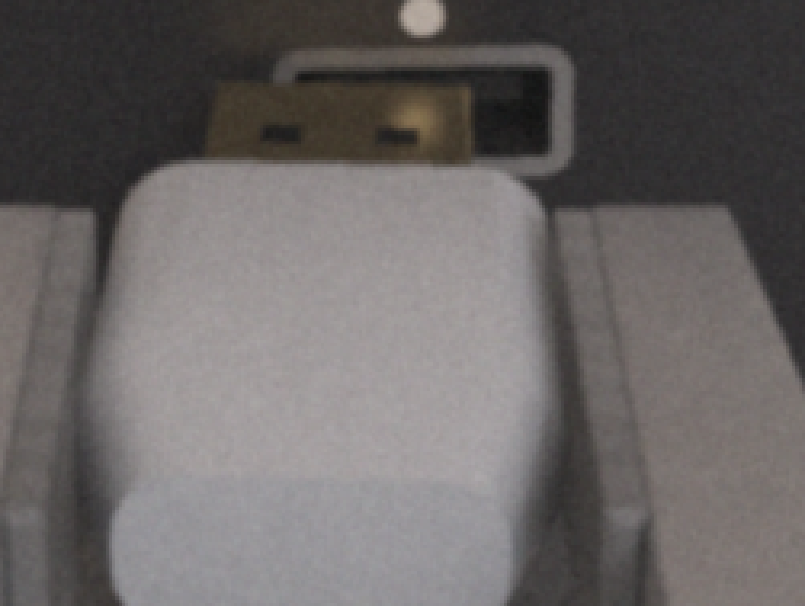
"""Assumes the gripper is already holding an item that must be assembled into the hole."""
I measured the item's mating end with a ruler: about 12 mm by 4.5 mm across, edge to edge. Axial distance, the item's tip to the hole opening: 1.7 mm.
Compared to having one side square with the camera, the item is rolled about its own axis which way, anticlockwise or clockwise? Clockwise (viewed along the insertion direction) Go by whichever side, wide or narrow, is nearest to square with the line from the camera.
anticlockwise

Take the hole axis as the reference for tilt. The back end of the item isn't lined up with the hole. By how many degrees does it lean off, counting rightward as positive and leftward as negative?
-2.3°

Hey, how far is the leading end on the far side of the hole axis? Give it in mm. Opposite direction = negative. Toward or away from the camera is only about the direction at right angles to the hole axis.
-0.4

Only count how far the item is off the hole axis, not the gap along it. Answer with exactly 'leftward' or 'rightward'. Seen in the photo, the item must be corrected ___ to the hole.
rightward

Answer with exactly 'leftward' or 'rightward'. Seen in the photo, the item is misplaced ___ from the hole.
leftward

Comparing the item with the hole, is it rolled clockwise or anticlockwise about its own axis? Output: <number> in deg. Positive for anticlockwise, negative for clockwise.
-1.3

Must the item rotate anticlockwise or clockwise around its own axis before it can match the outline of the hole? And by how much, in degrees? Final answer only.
1.3° anticlockwise

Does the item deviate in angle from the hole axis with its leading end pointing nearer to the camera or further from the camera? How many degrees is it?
0.5° further

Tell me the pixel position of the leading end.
(343, 125)

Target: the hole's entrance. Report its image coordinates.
(423, 113)

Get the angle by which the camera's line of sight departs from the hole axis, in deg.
26.3

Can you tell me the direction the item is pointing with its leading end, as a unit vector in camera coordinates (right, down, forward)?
[0.04, -0.32, 0.95]

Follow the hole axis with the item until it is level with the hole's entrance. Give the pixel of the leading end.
(342, 109)

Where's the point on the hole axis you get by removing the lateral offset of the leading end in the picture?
(424, 129)
